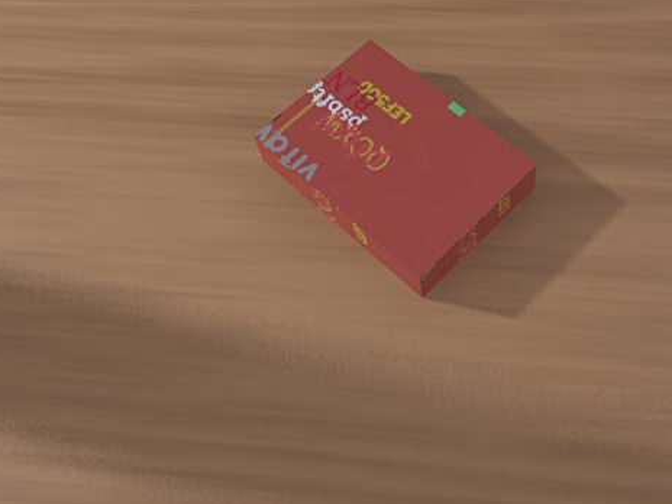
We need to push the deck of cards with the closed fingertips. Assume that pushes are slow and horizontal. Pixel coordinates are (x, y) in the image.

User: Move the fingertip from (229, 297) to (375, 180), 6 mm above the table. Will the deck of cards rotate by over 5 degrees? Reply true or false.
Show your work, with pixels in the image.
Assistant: In the image, it goes mostly right.
The center of mass is at (395, 162).
The push's line passes through the center of mass.
Pushing right, through the center of mass, slides it with almost no turn.
Answer: false
